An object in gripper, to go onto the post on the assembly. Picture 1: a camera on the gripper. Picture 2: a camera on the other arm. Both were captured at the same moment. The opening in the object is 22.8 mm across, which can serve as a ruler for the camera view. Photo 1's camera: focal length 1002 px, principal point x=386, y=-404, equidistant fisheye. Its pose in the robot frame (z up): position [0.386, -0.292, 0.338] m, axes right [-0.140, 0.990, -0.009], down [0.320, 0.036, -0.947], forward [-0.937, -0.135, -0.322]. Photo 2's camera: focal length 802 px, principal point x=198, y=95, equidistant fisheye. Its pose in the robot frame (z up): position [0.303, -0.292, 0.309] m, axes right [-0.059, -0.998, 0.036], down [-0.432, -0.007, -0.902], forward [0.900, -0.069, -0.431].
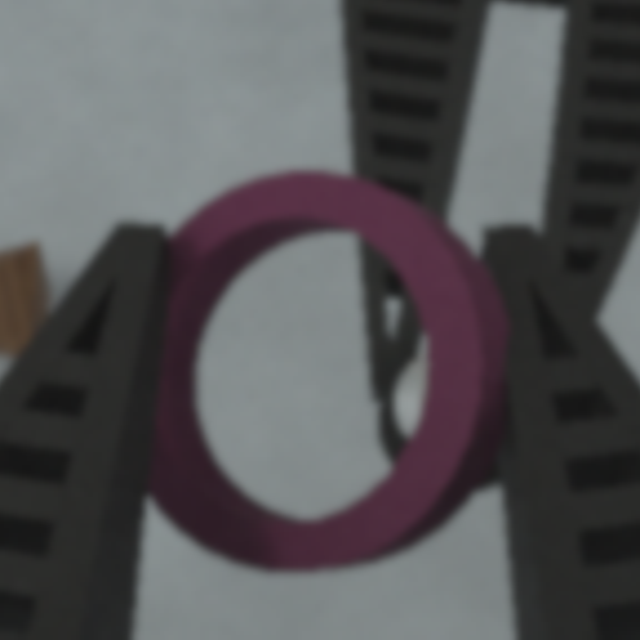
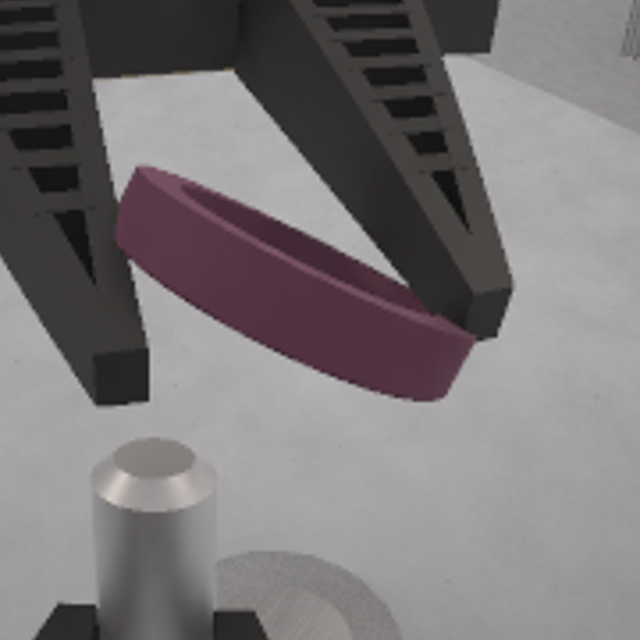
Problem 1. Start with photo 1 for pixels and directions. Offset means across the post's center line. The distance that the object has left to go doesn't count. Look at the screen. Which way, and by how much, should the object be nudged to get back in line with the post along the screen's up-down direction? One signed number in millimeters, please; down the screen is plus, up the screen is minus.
+0.8 mm

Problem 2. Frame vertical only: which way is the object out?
Toward the top

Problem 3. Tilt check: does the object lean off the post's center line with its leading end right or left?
right

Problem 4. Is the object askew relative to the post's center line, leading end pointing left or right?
right

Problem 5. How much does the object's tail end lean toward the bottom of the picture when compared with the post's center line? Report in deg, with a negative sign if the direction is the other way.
1
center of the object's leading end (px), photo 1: x=320, y=375
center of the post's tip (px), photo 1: x=459, y=399
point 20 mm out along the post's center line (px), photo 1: x=461, y=374
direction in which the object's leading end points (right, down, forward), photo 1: [0.50, 0.66, 0.56]
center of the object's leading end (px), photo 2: x=277, y=308
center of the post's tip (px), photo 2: x=153, y=457
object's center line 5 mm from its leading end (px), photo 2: x=306, y=253
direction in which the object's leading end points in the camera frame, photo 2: [-0.45, 0.89, -0.03]
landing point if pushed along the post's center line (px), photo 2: x=271, y=451
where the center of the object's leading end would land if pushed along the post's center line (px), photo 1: x=339, y=392

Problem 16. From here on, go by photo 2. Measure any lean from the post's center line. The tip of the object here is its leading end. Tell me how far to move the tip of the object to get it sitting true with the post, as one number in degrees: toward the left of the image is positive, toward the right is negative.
-26°
